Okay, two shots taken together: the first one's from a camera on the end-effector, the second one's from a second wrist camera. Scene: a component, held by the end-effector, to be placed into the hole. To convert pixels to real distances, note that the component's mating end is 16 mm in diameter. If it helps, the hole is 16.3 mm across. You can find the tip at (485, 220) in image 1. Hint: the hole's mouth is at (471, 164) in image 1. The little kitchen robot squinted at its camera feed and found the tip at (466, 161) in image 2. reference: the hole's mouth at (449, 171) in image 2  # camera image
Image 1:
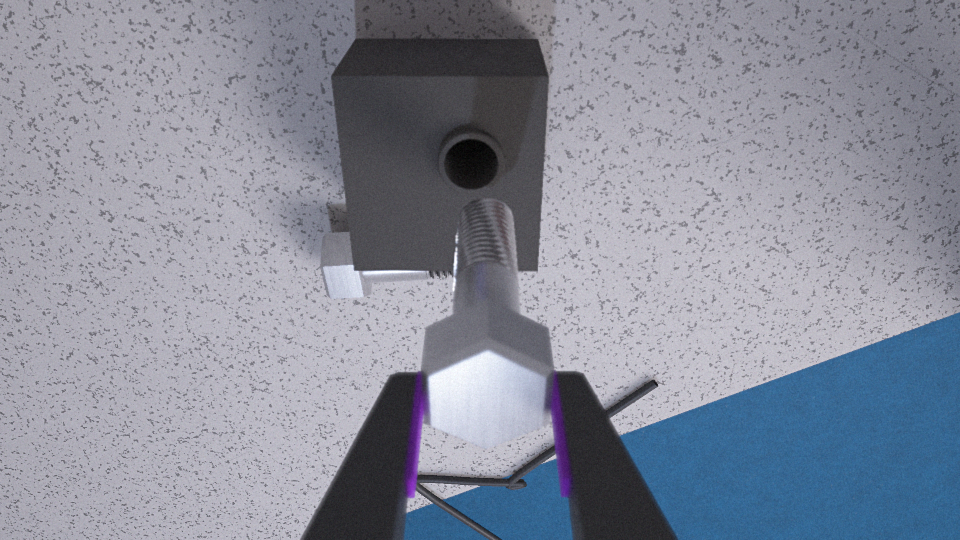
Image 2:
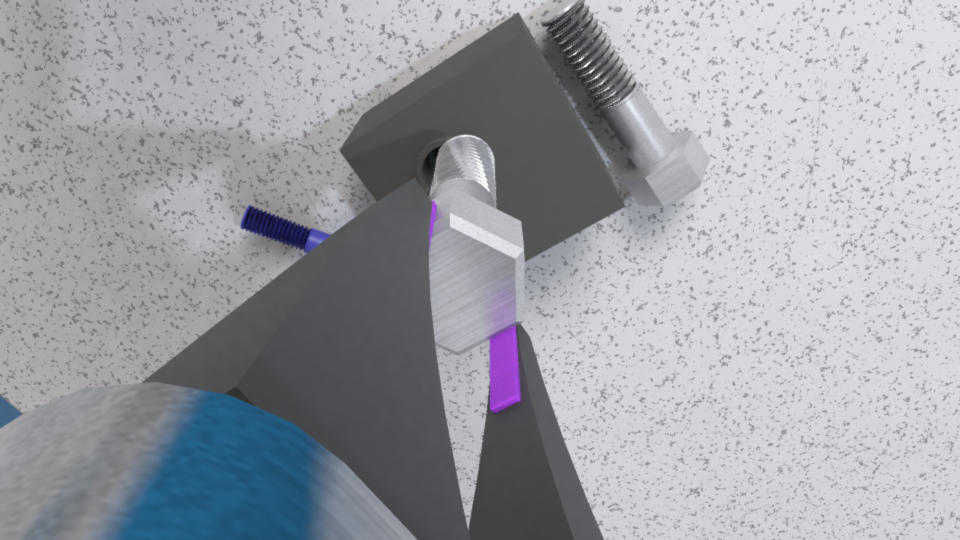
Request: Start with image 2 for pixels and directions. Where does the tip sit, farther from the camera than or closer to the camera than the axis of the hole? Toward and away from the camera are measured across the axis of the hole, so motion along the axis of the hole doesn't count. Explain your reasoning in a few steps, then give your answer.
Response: Image 2: tip at (466, 161), hole at (449, 171)
Image 1: tip at (485, 220), hole at (471, 164)
Let g be the gap along the axis, d the offset away from image 2's camera, and s the offset to the right in image 2
s ≈ 4.4 mm
In image 2 it looks -3.1 mm out along the axis: 0.32 g + 0.95 d - 0.03 s = -3.1
In image 1 it looks 15.5 mm out along the axis: 0.39 g - 0.56 d + 0.73 s = 15.5
Solving: g = 18.2 mm, d = -9.3 mm
Final answer: closer
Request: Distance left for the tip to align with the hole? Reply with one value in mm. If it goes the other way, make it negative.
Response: 4.4
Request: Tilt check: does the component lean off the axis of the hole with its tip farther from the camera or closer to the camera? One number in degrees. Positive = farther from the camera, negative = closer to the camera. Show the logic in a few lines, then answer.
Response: If it were straight, the component would be seen about 18° from end-on
It's seen about 18° from end-on
Its back end leans 18 - 18 = 0°
Final answer: 0
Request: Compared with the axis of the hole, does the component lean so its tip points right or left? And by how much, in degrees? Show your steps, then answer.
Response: Tip at (466, 161)
50 mm back along its center line: (459, 236)
If it were straight, that would be at (459, 236)
The difference has a component of 0.0 px right
At about 4.83 px/mm, that's 0.0 / 4.83 = 0.0 mm
Its back end leans asin(0.0 / 50) = 0° that way
Final answer: 0 degrees
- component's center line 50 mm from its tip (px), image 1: (486, 326)
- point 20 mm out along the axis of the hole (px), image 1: (470, 193)
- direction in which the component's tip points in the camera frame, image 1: [0.00, -0.54, 0.84]
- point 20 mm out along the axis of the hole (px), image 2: (445, 194)
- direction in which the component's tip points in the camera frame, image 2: [0.01, -0.45, 0.89]
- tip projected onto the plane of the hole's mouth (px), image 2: (467, 143)
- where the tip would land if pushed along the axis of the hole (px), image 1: (485, 193)
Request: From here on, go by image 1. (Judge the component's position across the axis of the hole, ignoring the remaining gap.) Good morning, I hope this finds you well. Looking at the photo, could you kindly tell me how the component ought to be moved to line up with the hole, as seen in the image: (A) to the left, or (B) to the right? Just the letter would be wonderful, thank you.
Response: A
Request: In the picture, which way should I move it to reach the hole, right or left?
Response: left
